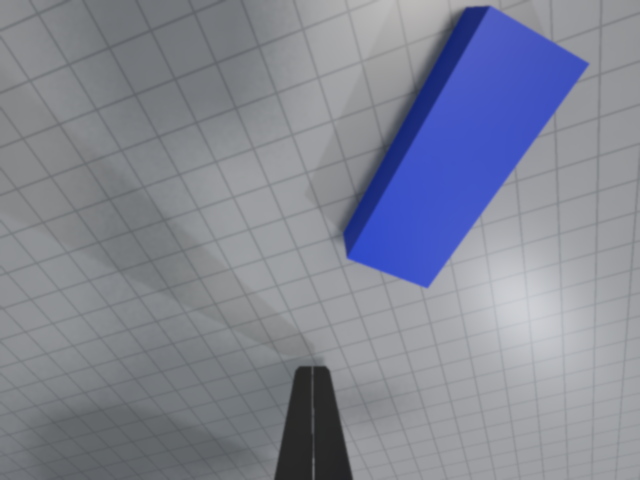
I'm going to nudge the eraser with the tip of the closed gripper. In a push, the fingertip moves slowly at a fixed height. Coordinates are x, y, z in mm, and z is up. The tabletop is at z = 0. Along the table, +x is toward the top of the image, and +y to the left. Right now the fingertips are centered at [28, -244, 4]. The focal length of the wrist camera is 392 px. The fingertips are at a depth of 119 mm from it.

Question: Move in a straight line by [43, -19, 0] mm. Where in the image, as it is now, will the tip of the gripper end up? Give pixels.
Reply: [388, 246]

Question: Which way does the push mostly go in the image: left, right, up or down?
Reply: up

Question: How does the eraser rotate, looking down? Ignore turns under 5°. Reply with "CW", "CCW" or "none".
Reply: none
